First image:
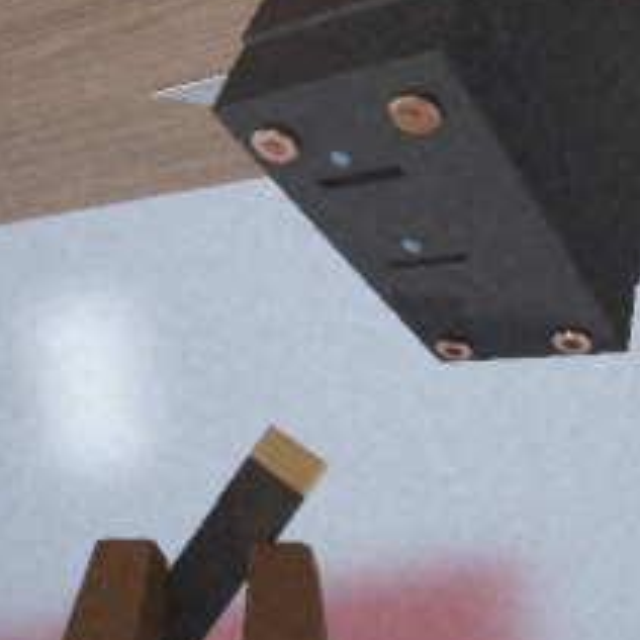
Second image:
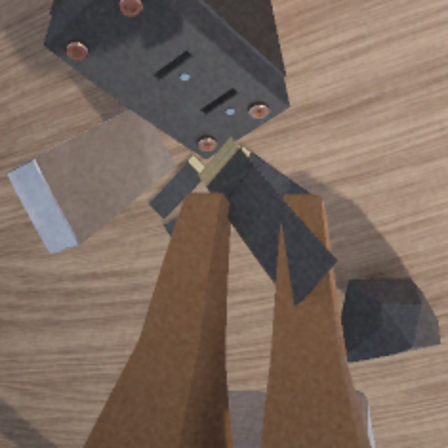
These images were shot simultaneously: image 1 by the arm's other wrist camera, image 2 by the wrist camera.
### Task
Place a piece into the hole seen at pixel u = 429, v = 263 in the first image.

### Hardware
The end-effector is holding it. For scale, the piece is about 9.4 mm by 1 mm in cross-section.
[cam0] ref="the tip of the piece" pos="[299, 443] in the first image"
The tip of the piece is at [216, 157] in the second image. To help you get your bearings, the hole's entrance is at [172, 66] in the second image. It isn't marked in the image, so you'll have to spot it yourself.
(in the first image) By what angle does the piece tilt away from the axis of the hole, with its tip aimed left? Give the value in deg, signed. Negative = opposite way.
-19
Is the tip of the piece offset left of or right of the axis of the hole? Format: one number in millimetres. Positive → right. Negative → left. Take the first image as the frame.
-8
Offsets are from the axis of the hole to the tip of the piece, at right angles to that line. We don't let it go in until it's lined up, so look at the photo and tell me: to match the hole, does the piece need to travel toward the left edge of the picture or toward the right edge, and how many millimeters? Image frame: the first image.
Toward the right edge, 8 mm
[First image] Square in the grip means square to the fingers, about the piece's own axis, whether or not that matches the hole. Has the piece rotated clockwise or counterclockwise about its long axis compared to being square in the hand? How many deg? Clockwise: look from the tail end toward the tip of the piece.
Counterclockwise, 35 degrees
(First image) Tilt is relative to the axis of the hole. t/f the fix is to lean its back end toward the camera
true
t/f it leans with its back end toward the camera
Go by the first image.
false
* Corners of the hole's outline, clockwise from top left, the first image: [388, 263], [464, 254], [471, 264], [395, 272]
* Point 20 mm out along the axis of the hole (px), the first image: [386, 419]
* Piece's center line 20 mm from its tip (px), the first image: [188, 598]
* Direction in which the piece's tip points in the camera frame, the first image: [0.56, -0.78, 0.29]
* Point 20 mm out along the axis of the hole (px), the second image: [172, 138]
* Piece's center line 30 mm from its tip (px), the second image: [296, 262]
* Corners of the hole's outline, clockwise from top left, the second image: [152, 75], [186, 51], [192, 56], [158, 80]
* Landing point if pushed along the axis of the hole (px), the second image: [208, 63]
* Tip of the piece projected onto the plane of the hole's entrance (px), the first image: [363, 245]
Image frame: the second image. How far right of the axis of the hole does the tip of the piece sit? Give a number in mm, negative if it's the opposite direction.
8
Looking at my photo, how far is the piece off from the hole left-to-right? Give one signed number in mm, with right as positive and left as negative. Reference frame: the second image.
+8 mm
